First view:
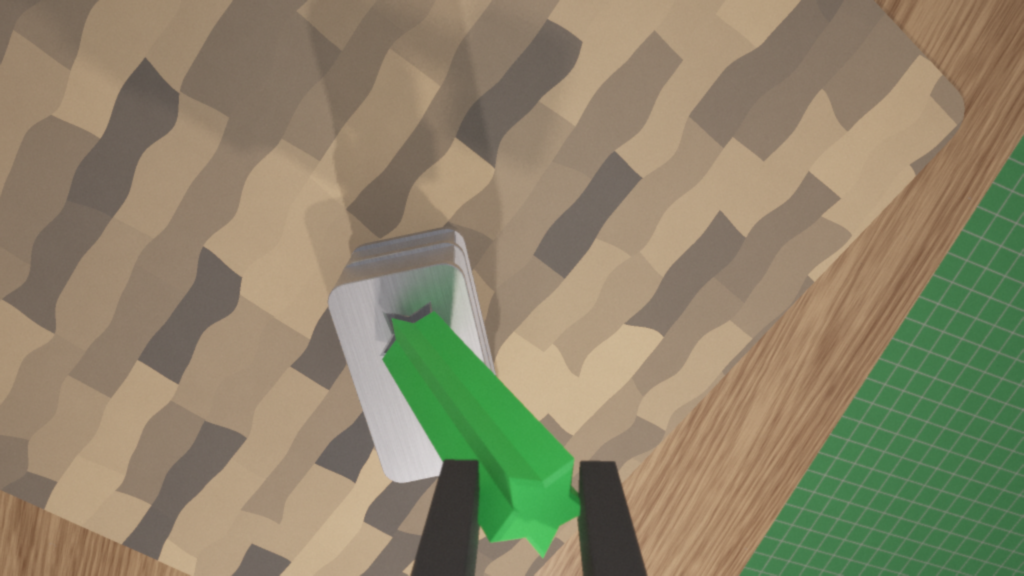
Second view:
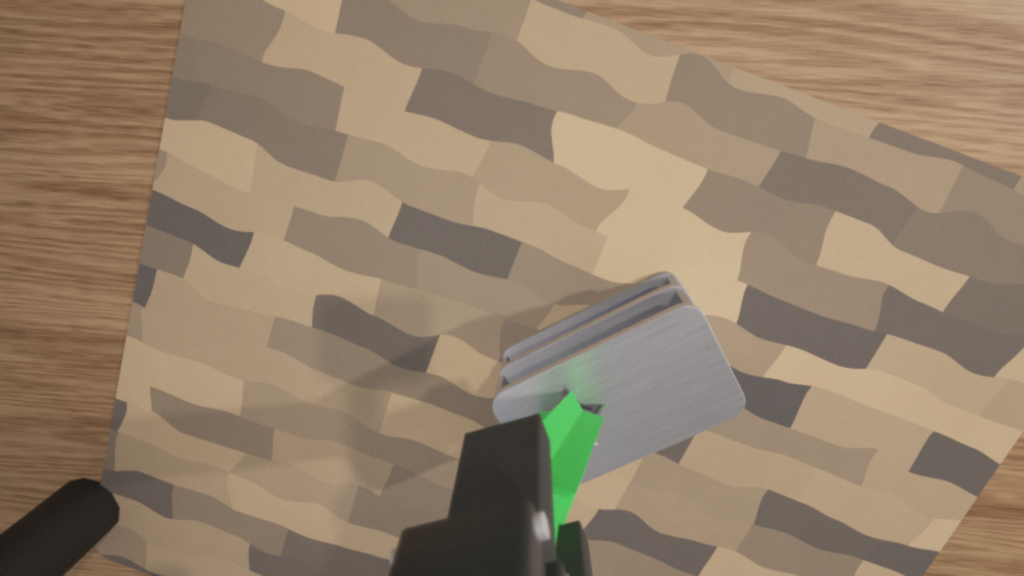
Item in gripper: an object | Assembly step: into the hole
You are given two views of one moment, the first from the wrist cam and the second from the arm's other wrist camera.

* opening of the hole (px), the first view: (414, 336)
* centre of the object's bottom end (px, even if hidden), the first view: (414, 341)
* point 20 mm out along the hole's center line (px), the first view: (411, 357)
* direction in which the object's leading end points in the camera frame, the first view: [-0.41, -0.29, 0.86]
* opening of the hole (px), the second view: (570, 420)
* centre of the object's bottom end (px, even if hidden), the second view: (571, 424)
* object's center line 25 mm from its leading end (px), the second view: (563, 435)
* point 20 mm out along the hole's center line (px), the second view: (571, 443)
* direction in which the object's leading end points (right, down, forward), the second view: [0.21, 0.04, 0.98]
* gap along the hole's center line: 4 mm
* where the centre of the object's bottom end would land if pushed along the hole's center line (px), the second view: (570, 420)
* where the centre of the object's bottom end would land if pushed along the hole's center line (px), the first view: (415, 336)
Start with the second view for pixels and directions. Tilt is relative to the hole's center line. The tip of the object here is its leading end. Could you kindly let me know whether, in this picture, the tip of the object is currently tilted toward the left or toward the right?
The tip is tilted toward the right.
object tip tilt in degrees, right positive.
7
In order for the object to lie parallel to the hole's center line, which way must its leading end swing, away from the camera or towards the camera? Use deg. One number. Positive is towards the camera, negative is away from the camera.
19
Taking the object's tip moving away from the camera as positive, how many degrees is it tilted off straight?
19°
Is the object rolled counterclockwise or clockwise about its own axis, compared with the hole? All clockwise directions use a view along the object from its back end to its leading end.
clockwise
